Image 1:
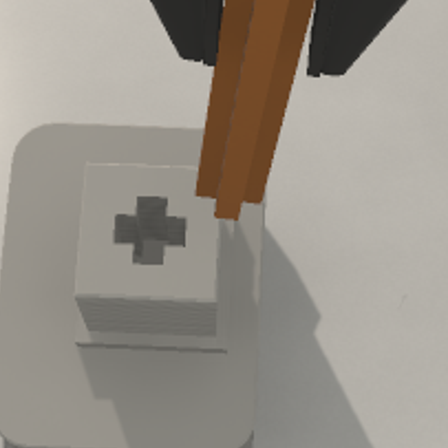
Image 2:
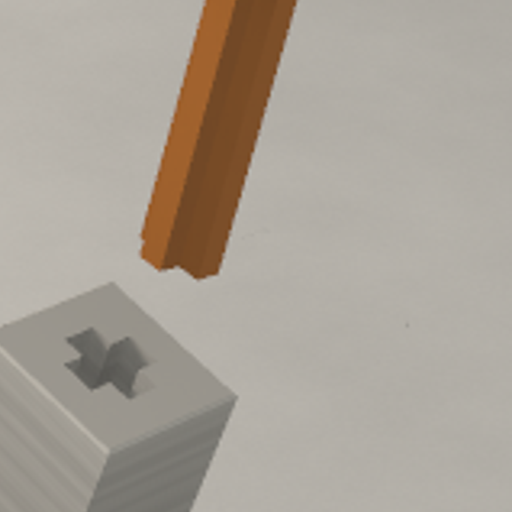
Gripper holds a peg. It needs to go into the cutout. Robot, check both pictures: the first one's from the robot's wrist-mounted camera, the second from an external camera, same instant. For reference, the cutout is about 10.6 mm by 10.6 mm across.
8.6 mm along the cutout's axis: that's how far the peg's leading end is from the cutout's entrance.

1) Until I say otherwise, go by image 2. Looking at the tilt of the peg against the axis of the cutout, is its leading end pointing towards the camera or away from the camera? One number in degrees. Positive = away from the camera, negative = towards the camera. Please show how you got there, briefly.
If it were straight, the peg would be seen about 53° from end-on
It's seen about 61° from end-on
Its tail end leans 61 - 53 = 8° away from the camera, so its leading end points towards the camera
Answer: -8
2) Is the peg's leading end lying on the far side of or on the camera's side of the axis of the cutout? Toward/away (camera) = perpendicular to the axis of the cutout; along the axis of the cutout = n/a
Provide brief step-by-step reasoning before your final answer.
Image 2: leading end at (178,255), cutout at (110,363)
Image 1: leading end at (229,189), cutout at (150,230)
Let g be the gap along the axis, d the offset away from image 2's camera, and s the offset to the right in image 2
s ≈ 2.7 mm
In image 2 it looks 14.0 mm out along the axis: 0.78 g + 0.62 d = 14.0
In image 1 it looks 11.9 mm across the axis (right is positive): 0.93 d + 0.36 s = 11.9
Solving: g = 8.6 mm, d = 11.8 mm
Answer: Far side
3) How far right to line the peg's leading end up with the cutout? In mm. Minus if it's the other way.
-2.7
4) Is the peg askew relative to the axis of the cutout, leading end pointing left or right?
Right
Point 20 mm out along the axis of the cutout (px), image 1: (143,183)
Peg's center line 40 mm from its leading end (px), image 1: (263,26)
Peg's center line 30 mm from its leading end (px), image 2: (244,21)
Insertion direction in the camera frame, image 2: [-0.23, 0.80, 0.55]
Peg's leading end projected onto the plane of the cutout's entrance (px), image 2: (156,312)
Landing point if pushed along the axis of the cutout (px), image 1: (228,209)
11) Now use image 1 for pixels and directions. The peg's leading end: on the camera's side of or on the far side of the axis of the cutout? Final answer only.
Far side
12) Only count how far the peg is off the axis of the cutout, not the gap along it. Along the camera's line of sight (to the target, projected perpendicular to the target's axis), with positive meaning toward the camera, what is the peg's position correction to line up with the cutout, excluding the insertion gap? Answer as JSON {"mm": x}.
{"mm": 2.8}
